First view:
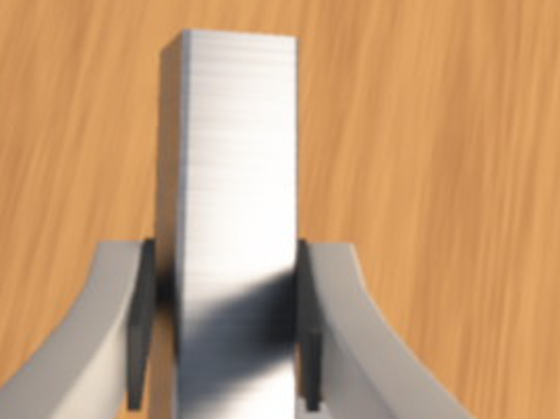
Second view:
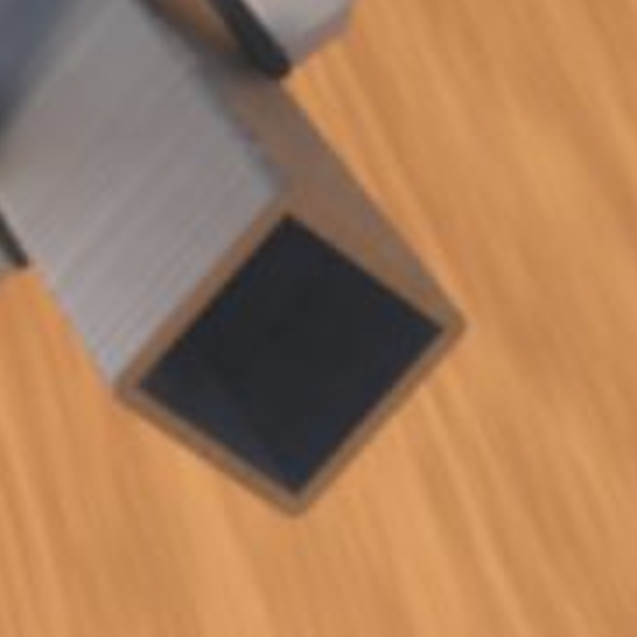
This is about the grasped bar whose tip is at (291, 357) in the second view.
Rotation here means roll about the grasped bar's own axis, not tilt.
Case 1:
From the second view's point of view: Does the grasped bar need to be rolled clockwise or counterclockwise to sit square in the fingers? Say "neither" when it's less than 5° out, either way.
clockwise
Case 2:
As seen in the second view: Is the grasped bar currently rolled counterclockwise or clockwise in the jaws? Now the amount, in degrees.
15° counterclockwise
